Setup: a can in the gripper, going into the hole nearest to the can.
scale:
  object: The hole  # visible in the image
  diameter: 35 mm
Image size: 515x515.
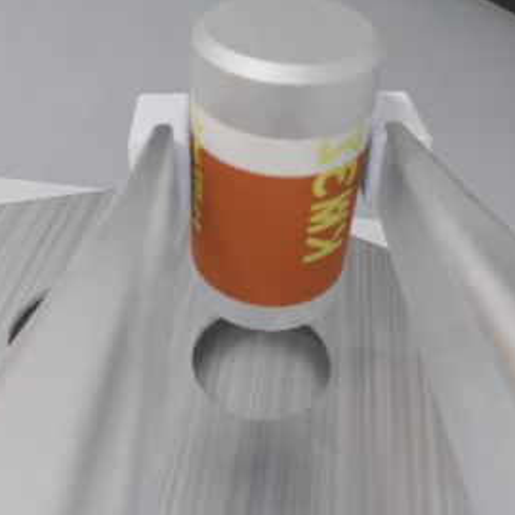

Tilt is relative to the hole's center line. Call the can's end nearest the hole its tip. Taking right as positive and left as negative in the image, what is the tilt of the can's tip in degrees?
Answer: -2°

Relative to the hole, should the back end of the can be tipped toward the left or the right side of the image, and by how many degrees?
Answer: Toward the left side, 2 degrees

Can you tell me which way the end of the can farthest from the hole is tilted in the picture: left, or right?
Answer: Right

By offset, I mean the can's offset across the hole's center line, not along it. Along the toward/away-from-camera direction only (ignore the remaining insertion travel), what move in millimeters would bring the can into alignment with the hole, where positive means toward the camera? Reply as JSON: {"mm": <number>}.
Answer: {"mm": -6.4}

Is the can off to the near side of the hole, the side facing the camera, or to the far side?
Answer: near
